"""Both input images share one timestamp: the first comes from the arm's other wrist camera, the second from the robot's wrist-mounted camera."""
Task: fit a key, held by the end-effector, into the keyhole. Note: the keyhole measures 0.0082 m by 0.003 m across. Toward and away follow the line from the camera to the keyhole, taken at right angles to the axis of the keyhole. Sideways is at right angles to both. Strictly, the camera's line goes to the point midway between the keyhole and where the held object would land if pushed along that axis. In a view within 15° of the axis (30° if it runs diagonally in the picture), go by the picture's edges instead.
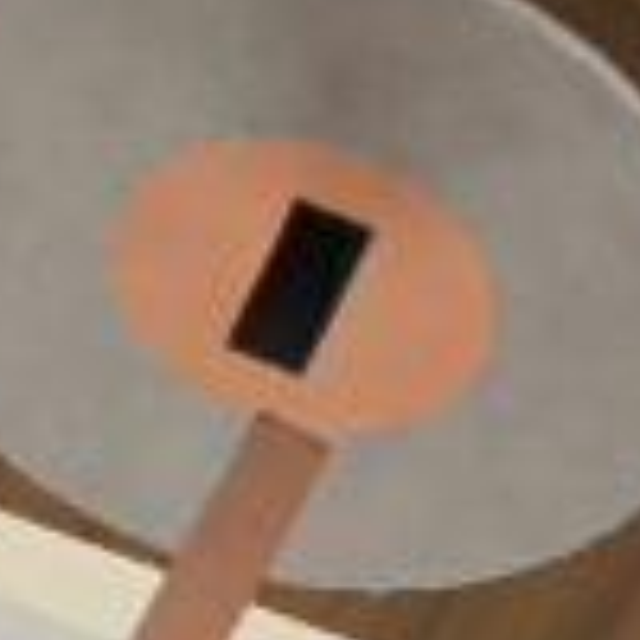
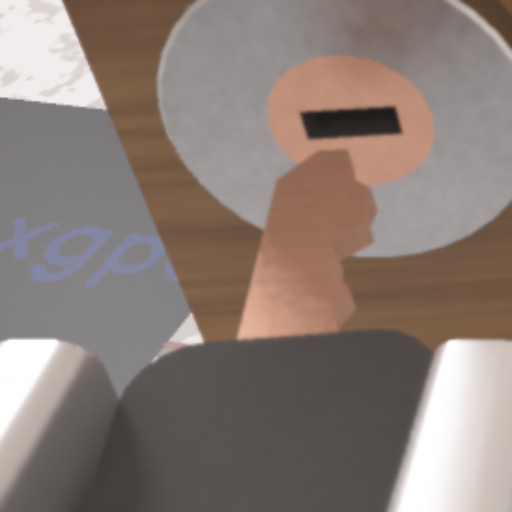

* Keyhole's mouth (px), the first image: x=299, y=288
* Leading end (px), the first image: x=283, y=446
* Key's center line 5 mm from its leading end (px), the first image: x=230, y=545
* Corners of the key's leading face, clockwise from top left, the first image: x=259, y=408, x=331, y=445, x=307, y=485, x=236, y=448
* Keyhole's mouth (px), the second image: x=351, y=122
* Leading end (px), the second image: x=336, y=161
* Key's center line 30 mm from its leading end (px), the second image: x=270, y=486
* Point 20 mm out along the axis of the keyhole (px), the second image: x=296, y=284
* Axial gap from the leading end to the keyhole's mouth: 7.1 mm
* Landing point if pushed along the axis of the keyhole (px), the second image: x=354, y=109
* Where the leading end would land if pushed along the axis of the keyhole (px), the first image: x=330, y=313
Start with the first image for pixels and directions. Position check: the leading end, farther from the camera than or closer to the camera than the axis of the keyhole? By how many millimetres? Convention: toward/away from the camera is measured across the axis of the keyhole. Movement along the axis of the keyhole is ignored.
Farther, 0.7 mm
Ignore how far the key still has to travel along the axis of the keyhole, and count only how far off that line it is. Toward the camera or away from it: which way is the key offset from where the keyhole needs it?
Away
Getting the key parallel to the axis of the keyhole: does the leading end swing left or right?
Left
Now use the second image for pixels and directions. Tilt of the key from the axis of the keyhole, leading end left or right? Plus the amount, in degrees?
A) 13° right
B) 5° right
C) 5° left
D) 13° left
C
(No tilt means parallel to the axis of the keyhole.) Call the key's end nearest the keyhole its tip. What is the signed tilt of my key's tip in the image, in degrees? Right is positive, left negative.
-5°
